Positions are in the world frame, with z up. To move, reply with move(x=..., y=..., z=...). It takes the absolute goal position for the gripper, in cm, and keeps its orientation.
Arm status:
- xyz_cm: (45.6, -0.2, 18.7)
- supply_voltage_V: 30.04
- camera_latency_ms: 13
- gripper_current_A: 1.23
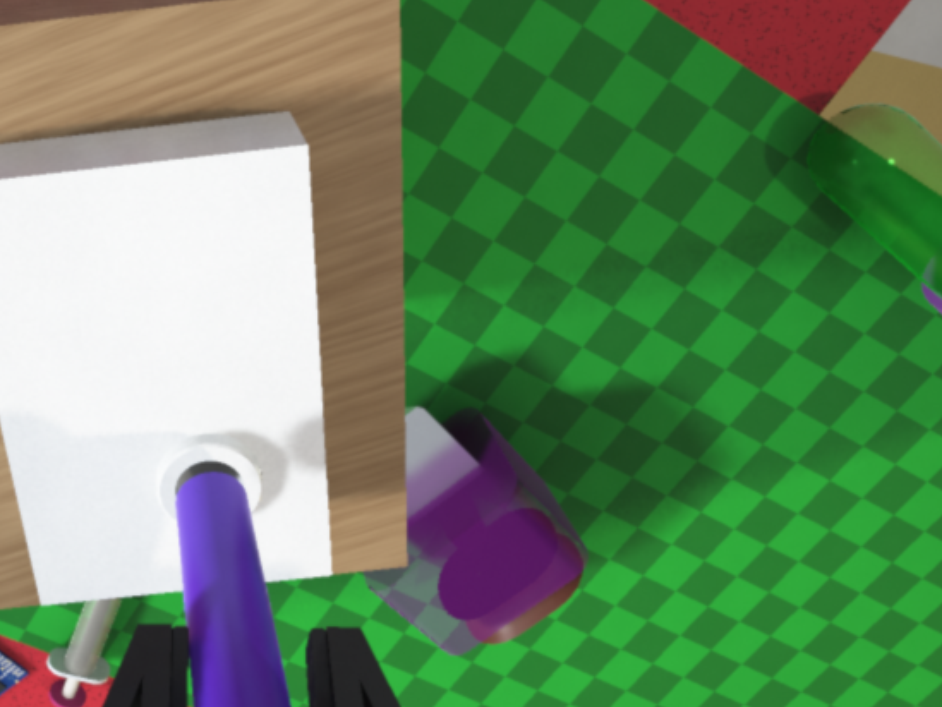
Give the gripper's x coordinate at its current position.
45.6
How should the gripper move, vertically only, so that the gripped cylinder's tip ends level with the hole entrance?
move(x=45.6, y=-0.2, z=17.9)
